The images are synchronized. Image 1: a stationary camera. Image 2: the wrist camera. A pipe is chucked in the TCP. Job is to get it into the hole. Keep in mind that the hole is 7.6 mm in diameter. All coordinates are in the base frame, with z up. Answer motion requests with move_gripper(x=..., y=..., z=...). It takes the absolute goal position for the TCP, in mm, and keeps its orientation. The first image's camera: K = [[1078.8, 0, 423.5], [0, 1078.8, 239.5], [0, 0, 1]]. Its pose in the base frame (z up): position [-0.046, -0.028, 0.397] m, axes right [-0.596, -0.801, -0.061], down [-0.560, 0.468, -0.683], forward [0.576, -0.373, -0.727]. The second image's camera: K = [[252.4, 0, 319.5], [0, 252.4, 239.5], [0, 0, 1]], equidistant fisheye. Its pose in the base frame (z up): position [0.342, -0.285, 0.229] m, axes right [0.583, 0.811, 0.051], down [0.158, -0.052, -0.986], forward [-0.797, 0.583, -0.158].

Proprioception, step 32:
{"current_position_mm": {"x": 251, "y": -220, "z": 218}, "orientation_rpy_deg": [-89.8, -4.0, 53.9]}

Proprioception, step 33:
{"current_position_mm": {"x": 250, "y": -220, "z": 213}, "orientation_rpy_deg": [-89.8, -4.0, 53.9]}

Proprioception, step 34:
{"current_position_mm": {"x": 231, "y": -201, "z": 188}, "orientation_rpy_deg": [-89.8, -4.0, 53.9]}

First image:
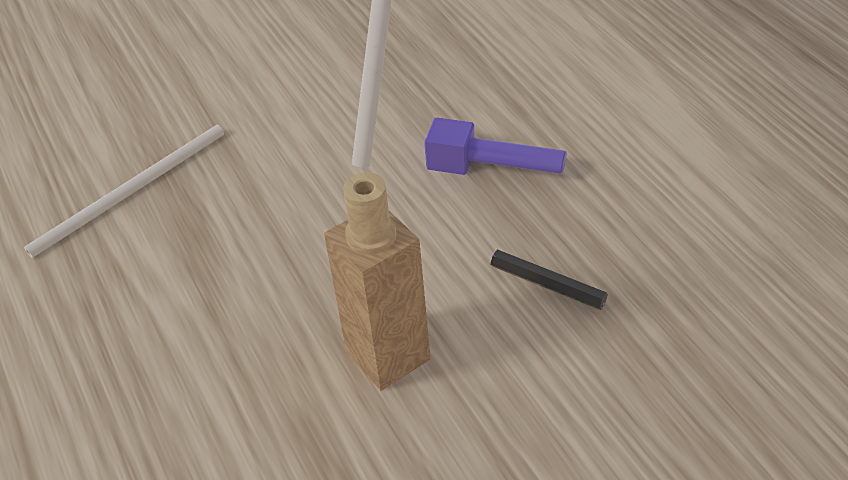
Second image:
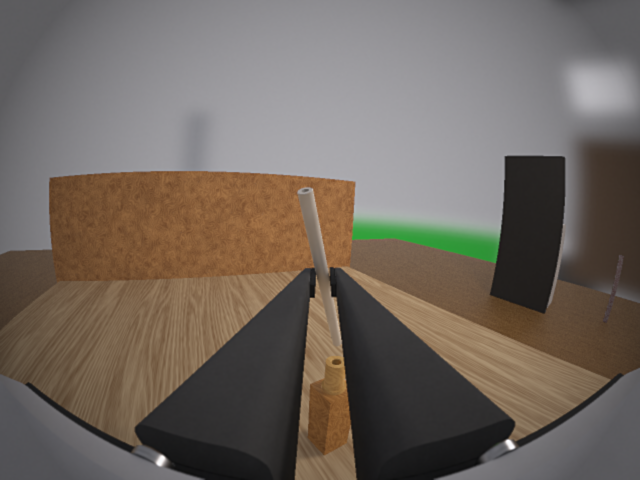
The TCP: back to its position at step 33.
move_gripper(x=250, y=-220, z=213)
